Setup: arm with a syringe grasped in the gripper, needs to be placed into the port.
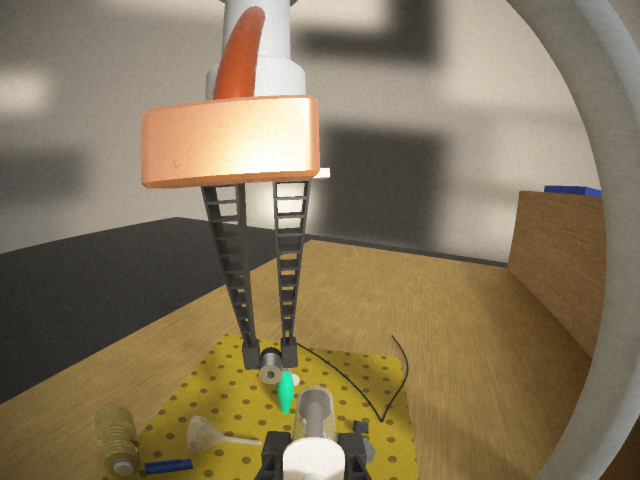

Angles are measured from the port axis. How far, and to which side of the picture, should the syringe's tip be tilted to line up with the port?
6° to the left
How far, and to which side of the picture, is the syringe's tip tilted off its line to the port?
6° to the right
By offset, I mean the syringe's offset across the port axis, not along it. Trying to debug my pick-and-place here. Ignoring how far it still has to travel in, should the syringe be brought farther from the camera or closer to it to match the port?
Closer
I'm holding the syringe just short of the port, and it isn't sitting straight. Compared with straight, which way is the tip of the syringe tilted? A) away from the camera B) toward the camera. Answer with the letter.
A
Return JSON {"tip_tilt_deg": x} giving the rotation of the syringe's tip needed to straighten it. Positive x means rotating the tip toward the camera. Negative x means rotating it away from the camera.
{"tip_tilt_deg": 11}
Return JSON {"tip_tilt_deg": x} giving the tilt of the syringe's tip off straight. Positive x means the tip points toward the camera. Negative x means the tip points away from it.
{"tip_tilt_deg": -11}
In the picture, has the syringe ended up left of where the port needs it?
No
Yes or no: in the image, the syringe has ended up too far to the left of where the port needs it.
No
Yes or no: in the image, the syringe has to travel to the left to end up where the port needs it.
Yes
